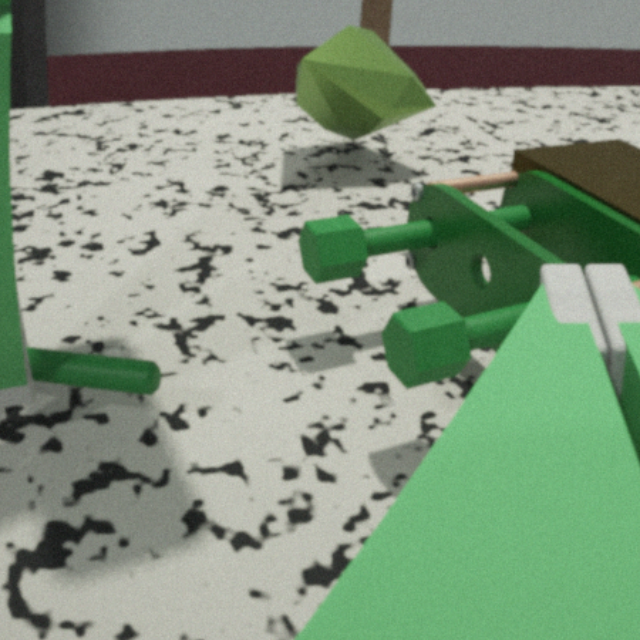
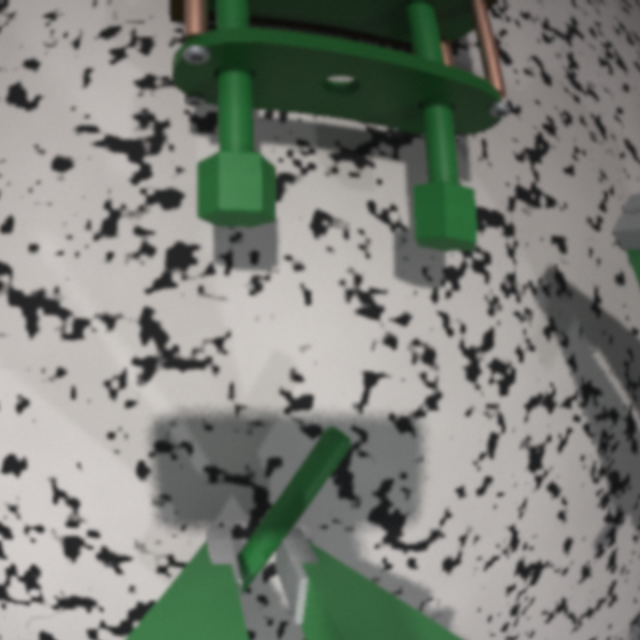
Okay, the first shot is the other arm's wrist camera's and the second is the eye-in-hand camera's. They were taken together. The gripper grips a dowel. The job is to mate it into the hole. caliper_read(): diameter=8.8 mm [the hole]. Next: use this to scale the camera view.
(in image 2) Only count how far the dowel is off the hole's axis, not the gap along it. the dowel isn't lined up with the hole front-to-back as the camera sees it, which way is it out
back, away from the camera
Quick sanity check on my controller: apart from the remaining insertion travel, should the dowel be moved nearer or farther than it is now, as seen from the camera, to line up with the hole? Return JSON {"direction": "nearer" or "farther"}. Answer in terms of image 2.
{"direction": "nearer"}
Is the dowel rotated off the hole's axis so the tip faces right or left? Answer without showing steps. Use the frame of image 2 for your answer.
right
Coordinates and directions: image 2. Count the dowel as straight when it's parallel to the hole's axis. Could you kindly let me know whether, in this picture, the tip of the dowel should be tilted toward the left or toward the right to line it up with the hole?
The tip should be tilted toward the left.
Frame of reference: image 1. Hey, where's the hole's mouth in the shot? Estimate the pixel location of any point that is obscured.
(479, 271)
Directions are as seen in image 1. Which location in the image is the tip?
(157, 378)
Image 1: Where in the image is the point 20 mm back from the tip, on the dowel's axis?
(77, 369)
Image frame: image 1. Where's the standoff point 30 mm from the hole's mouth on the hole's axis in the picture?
(377, 291)
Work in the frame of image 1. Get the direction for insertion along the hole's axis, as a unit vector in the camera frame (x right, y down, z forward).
[0.84, -0.11, 0.53]
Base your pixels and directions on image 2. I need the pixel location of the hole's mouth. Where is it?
(341, 86)
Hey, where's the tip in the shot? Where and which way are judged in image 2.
(342, 431)
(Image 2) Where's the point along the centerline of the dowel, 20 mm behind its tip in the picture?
(298, 495)
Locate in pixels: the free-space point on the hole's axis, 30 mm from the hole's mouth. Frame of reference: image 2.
(348, 196)
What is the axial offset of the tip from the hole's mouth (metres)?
0.0864 m
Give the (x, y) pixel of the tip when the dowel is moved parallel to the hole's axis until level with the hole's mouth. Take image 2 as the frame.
(343, 104)
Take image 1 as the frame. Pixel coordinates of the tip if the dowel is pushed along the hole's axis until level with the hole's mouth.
(482, 309)
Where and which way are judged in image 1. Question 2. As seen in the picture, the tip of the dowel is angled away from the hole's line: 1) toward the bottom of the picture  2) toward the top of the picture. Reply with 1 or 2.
1
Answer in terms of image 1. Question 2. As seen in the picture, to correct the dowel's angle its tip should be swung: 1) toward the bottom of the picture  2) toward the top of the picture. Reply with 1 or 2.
2
